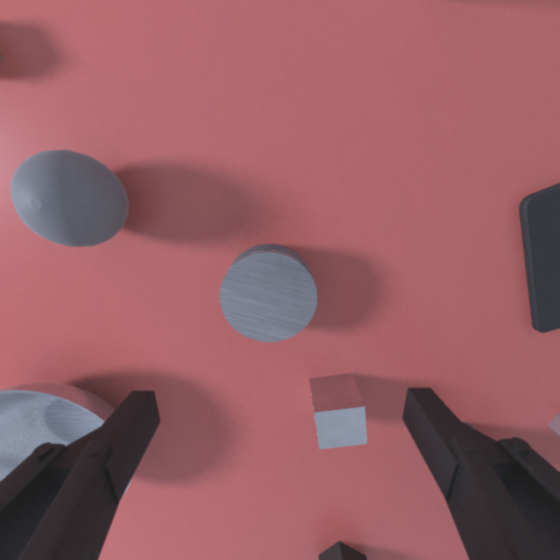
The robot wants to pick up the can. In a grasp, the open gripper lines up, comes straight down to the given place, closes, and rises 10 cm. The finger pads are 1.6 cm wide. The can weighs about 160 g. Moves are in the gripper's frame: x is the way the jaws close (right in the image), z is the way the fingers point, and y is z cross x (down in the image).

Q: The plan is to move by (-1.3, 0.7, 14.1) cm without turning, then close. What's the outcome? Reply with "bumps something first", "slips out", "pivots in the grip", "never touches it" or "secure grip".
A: secure grip

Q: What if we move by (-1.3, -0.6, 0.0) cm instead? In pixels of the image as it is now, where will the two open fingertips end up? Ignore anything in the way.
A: (123, 394) and (374, 391)

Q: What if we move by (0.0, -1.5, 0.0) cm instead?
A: (151, 375) and (410, 372)
